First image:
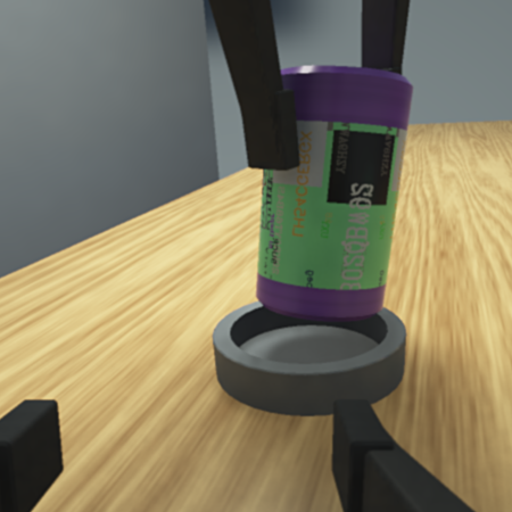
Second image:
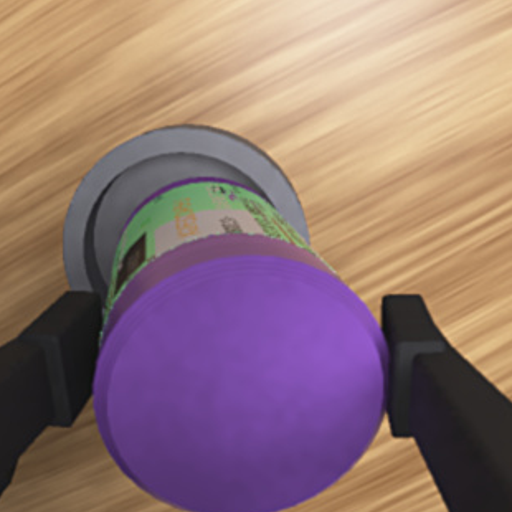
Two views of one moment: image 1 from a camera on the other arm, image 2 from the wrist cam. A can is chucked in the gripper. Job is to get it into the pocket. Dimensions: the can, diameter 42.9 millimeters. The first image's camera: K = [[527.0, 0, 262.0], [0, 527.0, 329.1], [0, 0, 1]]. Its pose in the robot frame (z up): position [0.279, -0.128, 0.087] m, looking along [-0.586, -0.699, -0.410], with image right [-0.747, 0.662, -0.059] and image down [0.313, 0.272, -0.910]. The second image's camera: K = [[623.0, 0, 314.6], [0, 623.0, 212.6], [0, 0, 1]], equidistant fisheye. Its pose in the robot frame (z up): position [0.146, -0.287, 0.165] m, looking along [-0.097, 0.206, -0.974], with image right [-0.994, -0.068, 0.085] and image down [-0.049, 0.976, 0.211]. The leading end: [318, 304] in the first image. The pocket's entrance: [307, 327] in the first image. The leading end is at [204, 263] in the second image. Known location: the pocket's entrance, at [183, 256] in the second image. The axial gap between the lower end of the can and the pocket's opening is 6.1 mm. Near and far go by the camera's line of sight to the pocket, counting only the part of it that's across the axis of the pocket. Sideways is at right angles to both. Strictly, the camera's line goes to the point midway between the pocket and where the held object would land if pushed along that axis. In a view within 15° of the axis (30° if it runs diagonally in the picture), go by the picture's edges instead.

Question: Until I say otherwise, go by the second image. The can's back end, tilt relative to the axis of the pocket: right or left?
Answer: Right
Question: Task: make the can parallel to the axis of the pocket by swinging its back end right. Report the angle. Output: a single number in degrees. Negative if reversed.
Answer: -9.2
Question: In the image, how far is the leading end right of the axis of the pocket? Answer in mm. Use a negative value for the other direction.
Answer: 5.4
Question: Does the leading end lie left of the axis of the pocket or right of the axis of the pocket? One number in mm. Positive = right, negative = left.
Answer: 5.4
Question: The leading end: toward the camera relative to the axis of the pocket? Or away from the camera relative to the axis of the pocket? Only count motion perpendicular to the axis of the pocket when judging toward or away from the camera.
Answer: Toward
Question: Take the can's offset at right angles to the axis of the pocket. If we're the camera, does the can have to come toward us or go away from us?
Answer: away from us
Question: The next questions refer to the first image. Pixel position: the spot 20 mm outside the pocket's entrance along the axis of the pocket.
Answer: [306, 270]
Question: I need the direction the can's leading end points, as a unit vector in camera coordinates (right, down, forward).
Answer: [-0.06, 0.95, 0.30]
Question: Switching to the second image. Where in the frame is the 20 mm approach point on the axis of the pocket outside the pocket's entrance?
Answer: [172, 281]
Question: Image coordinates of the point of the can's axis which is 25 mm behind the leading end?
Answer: [214, 298]
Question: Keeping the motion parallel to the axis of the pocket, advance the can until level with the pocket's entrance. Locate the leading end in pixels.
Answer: [206, 256]
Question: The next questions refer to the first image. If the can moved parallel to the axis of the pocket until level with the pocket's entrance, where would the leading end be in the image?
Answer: [318, 321]
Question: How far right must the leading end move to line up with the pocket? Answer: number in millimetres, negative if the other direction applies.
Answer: -3.7
